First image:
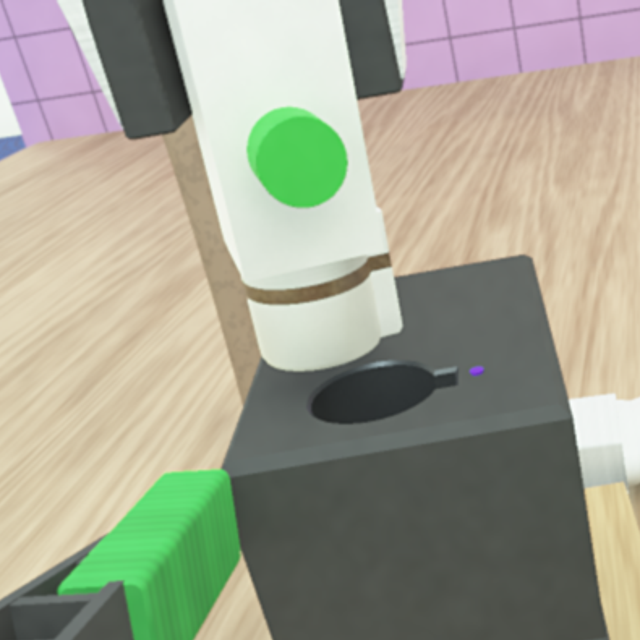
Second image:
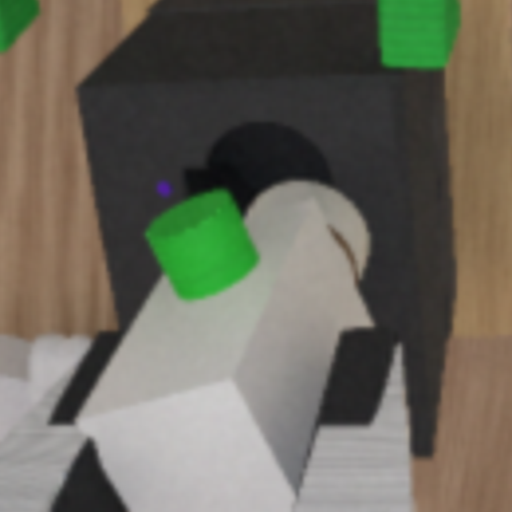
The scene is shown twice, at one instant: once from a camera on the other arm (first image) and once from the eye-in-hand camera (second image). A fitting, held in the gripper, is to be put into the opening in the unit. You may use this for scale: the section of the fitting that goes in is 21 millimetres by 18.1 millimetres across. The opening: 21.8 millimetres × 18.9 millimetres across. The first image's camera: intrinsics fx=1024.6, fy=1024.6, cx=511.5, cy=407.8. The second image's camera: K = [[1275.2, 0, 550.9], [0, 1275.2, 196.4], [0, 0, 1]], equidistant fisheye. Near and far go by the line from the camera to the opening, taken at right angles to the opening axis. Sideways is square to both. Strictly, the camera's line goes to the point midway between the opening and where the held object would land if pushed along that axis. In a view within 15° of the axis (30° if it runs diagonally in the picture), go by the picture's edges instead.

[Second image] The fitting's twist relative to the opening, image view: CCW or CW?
CCW
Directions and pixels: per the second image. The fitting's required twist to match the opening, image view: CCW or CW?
CW
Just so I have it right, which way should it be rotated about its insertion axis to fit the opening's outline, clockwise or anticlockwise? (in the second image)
Clockwise
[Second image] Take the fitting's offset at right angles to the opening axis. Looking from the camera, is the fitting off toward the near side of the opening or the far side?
Far side
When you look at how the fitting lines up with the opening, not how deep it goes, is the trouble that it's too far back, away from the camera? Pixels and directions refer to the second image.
Yes
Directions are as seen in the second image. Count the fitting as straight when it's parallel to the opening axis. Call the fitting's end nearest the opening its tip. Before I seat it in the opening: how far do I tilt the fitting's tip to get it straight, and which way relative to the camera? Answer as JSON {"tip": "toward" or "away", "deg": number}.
{"tip": "away", "deg": 2}
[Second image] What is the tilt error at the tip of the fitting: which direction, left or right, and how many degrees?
Right, 2°
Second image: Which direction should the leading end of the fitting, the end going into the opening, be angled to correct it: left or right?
left
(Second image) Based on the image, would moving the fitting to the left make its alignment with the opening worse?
No
